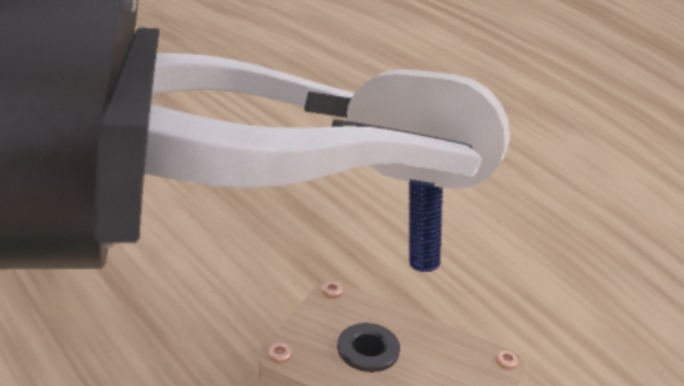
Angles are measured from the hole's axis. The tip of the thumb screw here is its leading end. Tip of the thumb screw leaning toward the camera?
Yes

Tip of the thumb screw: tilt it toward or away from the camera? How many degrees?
Away, 2.2°

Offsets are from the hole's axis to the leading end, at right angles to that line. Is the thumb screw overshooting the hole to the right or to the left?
right

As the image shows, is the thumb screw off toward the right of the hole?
Yes

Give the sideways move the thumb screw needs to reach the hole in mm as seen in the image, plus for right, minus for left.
-9.9 mm

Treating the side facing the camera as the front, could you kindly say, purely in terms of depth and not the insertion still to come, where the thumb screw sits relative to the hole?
Behind it

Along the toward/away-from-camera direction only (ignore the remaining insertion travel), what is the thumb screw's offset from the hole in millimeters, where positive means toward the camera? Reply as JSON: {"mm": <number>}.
{"mm": -5.0}

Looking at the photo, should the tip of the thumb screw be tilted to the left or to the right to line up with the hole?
To the left.

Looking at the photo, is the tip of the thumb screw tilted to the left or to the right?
To the right.
